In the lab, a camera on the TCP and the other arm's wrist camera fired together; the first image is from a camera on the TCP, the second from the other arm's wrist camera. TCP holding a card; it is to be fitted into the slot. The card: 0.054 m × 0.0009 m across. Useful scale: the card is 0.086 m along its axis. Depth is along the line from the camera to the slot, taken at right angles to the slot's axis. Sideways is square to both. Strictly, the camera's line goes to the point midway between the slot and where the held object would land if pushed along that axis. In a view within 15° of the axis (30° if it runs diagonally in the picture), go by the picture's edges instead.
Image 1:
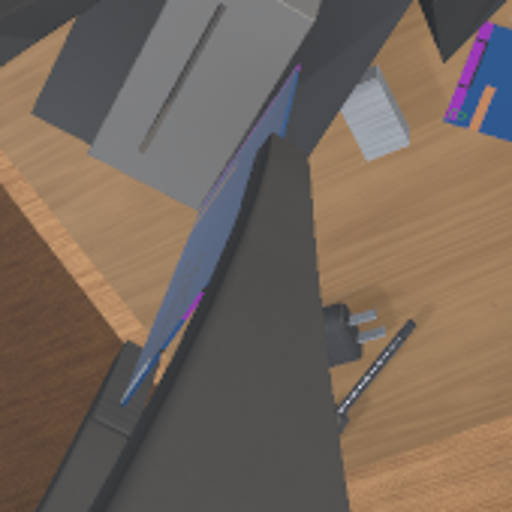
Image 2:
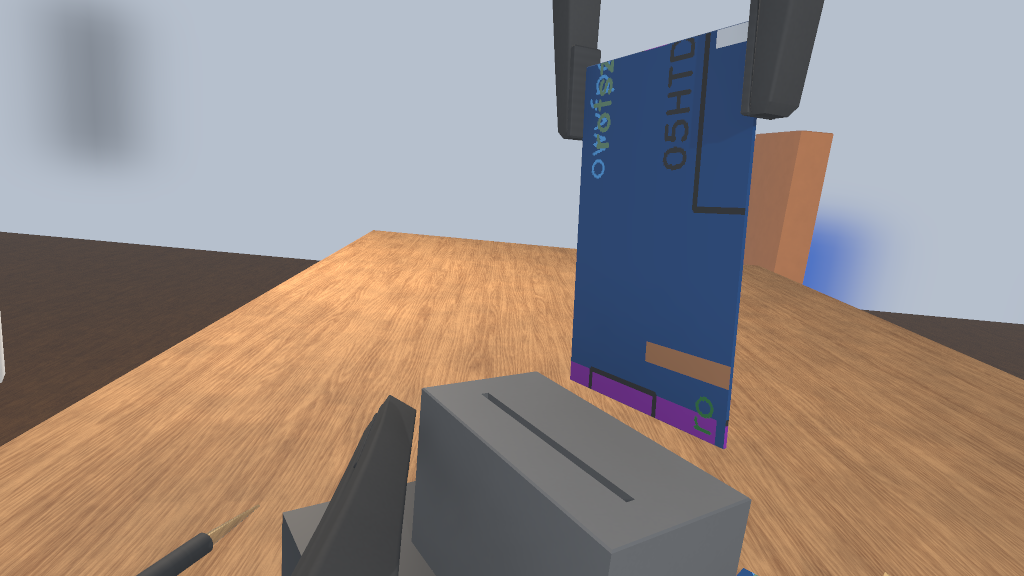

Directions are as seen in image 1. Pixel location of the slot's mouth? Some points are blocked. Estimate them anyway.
[180, 81]
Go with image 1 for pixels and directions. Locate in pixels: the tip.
[249, 137]
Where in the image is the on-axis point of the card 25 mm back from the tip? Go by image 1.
[237, 173]
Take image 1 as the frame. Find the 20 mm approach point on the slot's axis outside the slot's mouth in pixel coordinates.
[161, 111]
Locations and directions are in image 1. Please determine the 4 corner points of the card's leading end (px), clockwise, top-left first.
[295, 67], [298, 69], [206, 202], [204, 201]
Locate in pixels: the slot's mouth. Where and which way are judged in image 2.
[545, 438]
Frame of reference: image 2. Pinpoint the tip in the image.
[636, 409]
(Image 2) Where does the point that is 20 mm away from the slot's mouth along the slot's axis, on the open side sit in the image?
[555, 356]
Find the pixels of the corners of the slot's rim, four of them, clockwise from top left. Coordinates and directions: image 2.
[481, 394], [488, 392], [634, 499], [626, 502]
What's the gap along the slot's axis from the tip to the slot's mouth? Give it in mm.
4.3 mm
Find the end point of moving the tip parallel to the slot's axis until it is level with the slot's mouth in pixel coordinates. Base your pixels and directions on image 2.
[633, 425]
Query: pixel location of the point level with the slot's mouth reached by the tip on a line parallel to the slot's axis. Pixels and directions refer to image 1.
[252, 130]
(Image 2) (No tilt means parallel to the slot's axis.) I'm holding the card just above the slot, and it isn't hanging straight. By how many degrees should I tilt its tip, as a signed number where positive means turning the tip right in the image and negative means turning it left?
-4.1°
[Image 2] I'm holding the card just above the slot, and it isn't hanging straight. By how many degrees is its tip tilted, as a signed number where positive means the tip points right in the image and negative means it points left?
4.1°
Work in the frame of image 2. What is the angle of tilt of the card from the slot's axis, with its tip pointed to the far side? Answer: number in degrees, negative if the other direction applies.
-3.7
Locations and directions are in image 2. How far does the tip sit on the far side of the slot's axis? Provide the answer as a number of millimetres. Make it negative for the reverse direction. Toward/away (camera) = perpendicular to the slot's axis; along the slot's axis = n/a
15.6
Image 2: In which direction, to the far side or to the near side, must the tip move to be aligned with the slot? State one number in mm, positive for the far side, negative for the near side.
-15.6
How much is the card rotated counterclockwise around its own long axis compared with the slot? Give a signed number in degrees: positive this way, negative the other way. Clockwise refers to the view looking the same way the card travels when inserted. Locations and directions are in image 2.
-2.8
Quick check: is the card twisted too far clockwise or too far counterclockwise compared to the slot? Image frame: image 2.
clockwise
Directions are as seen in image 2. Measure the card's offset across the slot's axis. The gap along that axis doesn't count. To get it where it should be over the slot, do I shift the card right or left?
left
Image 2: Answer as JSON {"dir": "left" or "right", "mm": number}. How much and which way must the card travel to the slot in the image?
{"dir": "left", "mm": 20.1}
